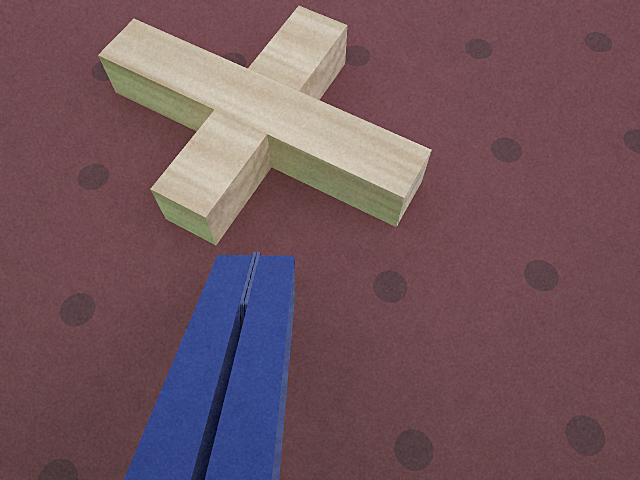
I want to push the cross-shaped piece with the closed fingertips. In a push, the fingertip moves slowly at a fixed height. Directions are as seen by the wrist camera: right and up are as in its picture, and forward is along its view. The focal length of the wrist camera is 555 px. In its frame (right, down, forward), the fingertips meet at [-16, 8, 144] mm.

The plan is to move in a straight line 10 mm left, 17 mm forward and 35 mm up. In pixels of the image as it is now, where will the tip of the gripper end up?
[230, 148]

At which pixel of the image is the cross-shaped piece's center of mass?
[259, 118]

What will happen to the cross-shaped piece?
It slides, and turns clockwise by about 20° (seen from above).

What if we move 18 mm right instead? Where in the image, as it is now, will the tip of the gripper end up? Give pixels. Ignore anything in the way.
[325, 272]

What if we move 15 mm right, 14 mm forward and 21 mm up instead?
[315, 194]

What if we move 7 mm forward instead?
[260, 271]

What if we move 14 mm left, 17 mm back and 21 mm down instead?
[187, 369]

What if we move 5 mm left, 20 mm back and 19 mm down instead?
[225, 361]
